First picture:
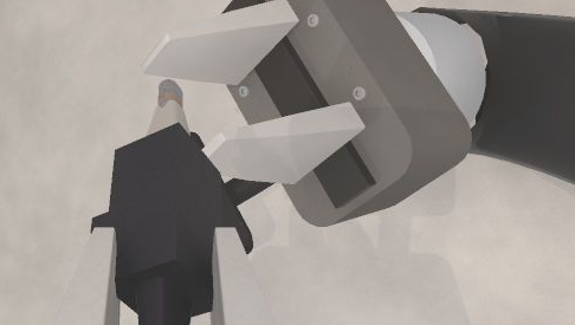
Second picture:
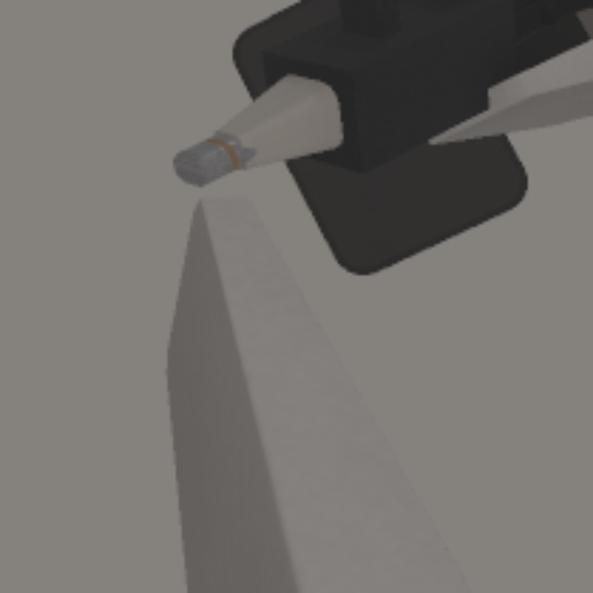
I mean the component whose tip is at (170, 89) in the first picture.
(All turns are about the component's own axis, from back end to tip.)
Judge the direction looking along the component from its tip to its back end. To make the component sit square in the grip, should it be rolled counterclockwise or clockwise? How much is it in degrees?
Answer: Counterclockwise, 32 degrees
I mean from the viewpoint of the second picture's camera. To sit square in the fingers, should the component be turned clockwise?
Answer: No
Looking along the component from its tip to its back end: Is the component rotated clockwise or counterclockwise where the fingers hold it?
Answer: Clockwise
